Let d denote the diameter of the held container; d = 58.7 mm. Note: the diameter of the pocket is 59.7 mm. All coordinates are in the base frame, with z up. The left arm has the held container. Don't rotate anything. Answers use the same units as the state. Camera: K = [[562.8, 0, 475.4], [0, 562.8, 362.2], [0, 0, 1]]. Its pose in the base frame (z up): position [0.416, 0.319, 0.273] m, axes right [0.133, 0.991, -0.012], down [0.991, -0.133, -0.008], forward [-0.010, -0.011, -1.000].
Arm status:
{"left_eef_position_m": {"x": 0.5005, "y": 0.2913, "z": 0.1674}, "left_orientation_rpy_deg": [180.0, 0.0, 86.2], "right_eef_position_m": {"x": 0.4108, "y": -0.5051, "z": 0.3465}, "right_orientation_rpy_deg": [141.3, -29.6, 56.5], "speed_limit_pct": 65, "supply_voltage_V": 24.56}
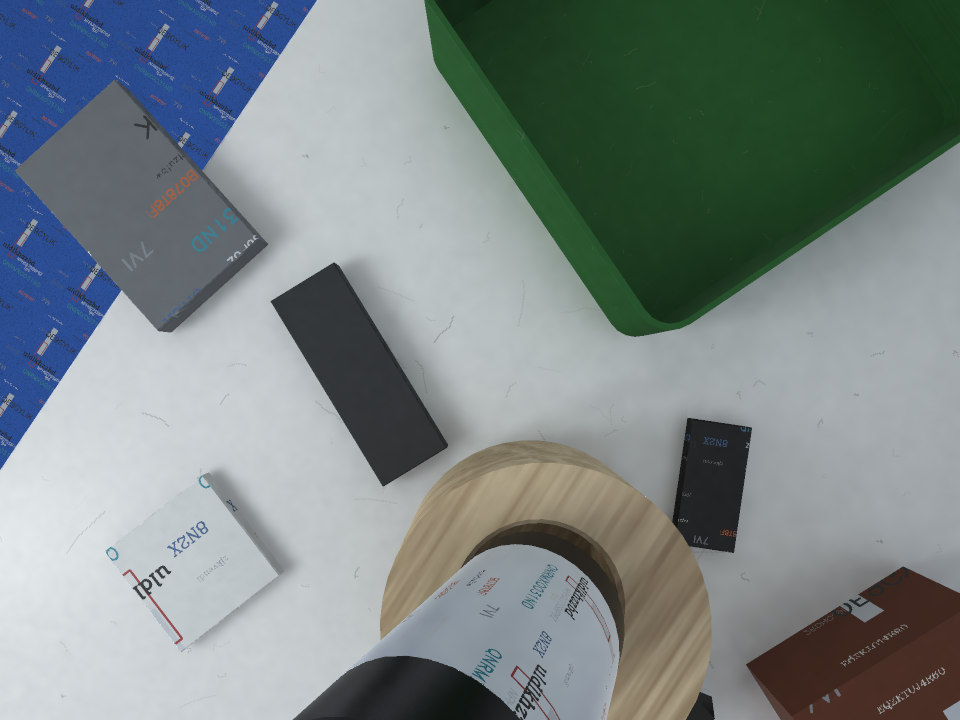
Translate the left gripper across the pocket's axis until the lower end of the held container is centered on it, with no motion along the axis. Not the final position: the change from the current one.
{"x": 0.0013, "y": 0.0004, "z": 0.0000}

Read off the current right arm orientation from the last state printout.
[141.3, -29.6, 56.5]

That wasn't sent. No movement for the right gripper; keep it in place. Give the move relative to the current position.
{"x": 0.0000, "y": 0.0000, "z": 0.0000}
